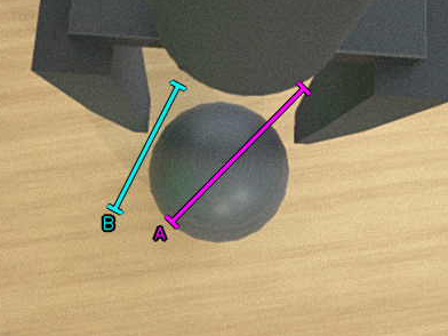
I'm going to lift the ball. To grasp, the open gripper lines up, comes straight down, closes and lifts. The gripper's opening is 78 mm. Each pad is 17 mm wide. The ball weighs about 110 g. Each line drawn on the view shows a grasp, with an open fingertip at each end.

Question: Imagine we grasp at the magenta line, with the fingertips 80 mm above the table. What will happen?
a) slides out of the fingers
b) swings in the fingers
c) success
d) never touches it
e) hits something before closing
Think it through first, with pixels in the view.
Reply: Open fingertips: (171, 221) and (303, 88)
Way in: clear.
Between the pads: nothing. They close 9 mm short of it.
Answer: d
